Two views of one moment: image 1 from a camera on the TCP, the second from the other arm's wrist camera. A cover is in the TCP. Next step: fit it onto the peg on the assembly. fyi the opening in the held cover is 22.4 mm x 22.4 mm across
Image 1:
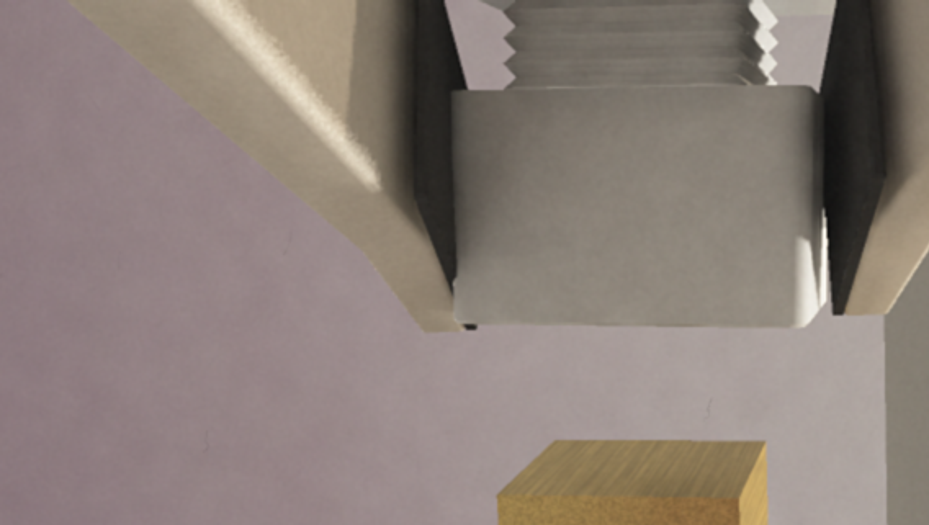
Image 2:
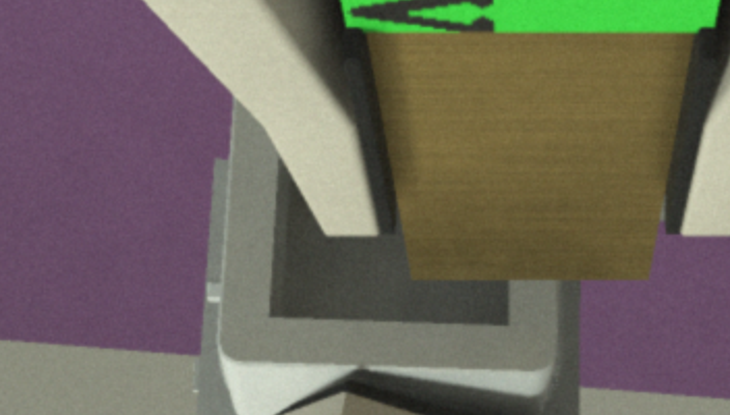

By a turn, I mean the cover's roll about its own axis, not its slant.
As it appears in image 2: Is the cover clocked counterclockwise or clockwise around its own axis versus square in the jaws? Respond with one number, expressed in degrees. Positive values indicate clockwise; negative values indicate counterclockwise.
-10

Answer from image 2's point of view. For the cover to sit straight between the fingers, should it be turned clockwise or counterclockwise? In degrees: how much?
Clockwise, 10°

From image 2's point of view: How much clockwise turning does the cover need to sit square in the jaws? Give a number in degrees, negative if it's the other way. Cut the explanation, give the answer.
10

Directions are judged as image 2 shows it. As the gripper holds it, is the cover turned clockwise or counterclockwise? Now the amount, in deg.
Counterclockwise, 10°
